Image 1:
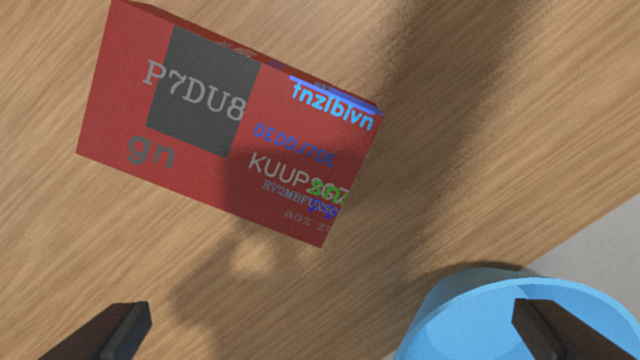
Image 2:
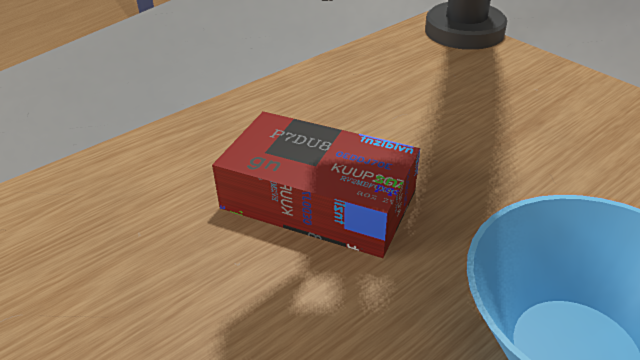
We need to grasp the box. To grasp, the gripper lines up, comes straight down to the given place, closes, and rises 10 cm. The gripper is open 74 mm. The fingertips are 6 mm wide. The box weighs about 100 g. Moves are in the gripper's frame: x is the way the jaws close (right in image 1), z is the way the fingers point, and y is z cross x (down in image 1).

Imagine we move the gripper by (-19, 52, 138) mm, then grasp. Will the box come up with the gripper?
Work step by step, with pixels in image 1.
Open fingertips: (230, 234) and (361, 232)
Their height above the table: 23 mm
Way in: clear.
The fingers overlap it by 19 mm from their tips.
They only catch its edge, so the first finger pushes it aside.
Answer: No.
